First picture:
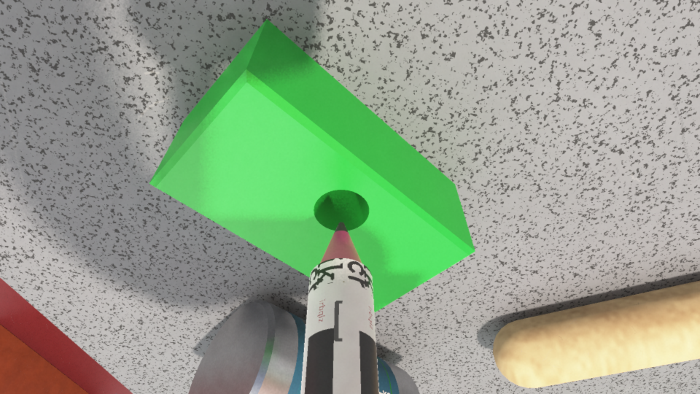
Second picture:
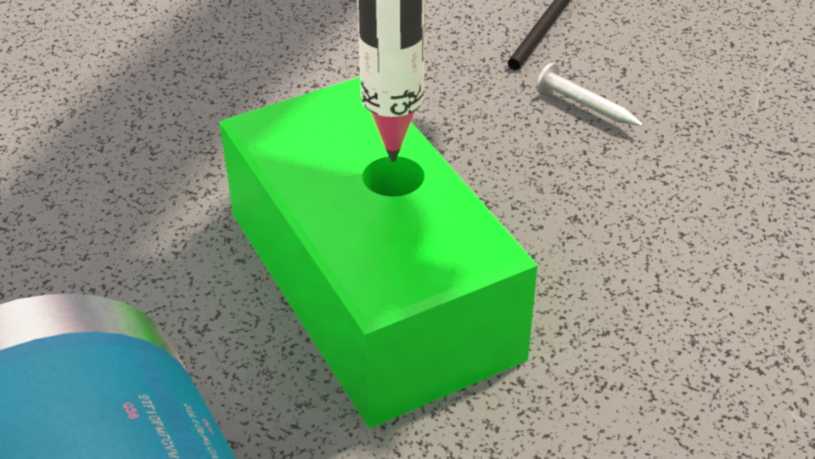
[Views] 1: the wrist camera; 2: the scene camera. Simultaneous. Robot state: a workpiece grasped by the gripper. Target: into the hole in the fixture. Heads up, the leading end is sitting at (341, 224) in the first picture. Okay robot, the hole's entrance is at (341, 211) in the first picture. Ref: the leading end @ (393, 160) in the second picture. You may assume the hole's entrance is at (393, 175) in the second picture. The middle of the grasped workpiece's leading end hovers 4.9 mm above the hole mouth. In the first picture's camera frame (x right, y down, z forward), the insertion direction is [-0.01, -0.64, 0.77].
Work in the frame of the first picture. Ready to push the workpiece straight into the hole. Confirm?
Yes. It's lined up and straight, so guide it straight in.

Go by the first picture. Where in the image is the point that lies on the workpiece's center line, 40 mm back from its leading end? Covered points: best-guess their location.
(340, 367)

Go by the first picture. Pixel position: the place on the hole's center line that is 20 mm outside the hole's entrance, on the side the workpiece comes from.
(340, 268)

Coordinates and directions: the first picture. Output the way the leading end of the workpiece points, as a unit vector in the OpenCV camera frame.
[-0.01, -0.64, 0.77]

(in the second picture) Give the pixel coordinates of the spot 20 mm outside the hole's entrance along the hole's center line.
(392, 108)

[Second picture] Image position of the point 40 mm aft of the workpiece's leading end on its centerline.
(391, 15)

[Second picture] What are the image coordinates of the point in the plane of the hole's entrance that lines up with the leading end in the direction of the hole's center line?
(393, 176)

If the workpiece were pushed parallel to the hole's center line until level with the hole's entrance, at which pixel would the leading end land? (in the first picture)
(341, 211)

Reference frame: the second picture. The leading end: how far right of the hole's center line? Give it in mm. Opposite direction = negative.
0.0

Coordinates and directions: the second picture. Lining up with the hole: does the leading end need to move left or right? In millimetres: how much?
0.0 mm
